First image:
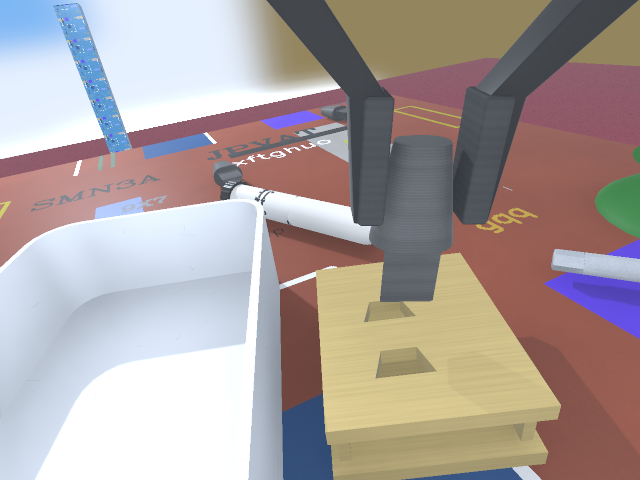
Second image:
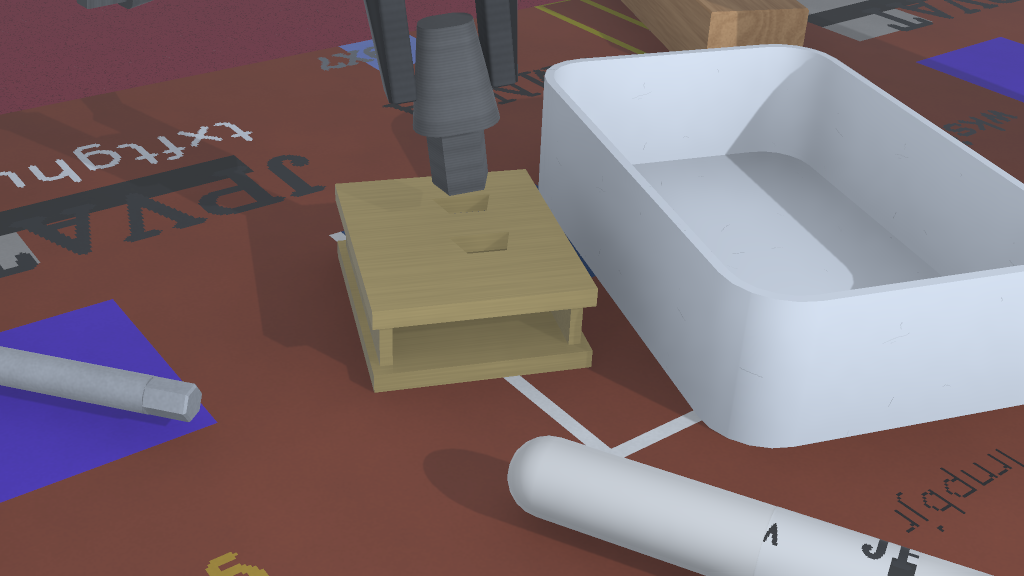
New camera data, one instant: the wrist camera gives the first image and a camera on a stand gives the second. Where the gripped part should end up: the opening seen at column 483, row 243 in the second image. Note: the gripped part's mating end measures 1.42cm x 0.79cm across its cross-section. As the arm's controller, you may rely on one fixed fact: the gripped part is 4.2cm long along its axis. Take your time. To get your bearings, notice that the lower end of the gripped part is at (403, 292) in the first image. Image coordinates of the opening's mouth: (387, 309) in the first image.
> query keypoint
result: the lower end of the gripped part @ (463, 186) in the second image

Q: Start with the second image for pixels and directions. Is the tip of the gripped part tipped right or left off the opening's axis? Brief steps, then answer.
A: Tip at (463, 186)
30 mm back along its center line: (450, 71)
If it were straight, that would be at (465, 70)
The difference has a component of 15.1 px left
At about 4.31 px/mm, that's 15.1 / 4.31 = 3.5 mm
Its rear end leans asin(3.5 / 30) = 7° that way, so its tip points right
Answer: right
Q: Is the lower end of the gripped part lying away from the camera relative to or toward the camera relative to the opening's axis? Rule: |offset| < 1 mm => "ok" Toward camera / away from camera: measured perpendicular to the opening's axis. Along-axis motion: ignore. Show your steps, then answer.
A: The second image: tip at (463, 186), opening at (483, 243)
The first image: tip at (403, 292), opening at (387, 309)
Let g be the gap along the axis, d the offset away from the second image's camera, and s the offset to the right in the second image
s ≈ -5.1 mm
In the second image it looks 13.8 mm out along the axis: 0.87 g + 0.49 d = 13.8
In the first image it looks 4.4 mm out along the axis: 0.76 g - 0.64 d + 0.05 s = 4.4
Solving: g = 12.0 mm, d = 6.9 mm
Answer: away
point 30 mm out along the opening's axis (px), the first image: (383, 223)
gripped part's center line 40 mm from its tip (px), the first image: (421, 151)
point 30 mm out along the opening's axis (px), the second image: (486, 130)
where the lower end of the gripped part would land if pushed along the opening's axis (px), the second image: (462, 229)
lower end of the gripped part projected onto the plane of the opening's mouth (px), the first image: (403, 325)
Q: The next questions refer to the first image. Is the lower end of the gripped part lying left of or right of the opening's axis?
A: right
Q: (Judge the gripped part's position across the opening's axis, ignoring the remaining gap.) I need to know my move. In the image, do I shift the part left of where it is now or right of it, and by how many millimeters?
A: Left of it, 4.7 mm
